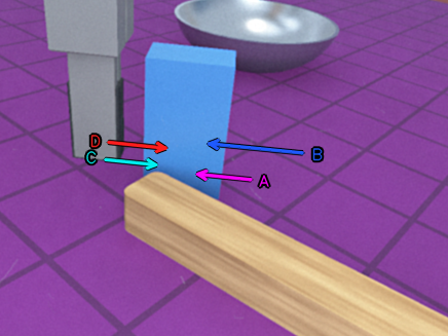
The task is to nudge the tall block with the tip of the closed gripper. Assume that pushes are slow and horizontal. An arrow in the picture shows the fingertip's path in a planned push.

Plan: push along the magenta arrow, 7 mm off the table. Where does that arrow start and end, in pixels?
From (250, 179) to (197, 174)

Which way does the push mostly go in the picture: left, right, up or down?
left

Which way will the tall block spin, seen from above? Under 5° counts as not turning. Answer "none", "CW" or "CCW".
none
